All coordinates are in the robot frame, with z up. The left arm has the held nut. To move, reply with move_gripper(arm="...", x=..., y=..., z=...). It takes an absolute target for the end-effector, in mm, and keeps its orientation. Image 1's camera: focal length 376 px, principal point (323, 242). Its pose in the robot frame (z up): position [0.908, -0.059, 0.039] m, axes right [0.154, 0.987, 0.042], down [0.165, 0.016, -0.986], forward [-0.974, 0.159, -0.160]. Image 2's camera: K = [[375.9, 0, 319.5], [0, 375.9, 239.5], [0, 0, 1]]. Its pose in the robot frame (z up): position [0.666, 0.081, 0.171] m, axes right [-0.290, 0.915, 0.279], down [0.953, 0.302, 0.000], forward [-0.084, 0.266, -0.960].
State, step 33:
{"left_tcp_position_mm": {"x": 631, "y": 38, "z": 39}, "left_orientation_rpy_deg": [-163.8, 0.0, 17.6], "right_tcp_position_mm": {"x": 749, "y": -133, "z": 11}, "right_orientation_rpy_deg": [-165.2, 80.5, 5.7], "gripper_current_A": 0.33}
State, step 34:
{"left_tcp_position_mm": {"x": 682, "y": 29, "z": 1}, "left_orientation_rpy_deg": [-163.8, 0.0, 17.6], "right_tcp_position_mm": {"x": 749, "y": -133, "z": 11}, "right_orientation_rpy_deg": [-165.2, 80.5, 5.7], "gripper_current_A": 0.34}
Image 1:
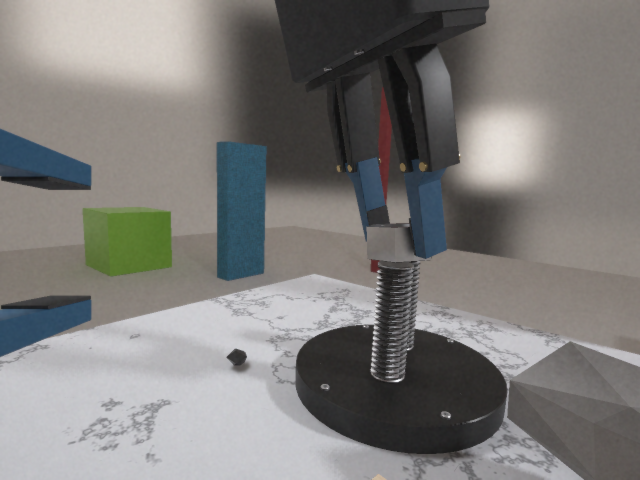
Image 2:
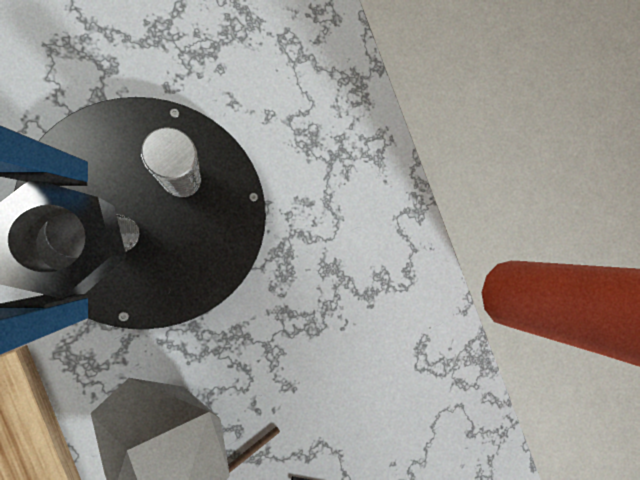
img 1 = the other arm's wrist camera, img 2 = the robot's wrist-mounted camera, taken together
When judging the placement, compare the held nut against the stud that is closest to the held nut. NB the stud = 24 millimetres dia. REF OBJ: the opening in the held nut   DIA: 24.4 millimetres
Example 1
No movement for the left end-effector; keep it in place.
move_gripper(arm="left", x=682, y=29, z=1)
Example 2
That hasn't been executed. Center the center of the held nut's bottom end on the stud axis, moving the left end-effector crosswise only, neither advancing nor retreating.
move_gripper(arm="left", x=677, y=28, z=1)
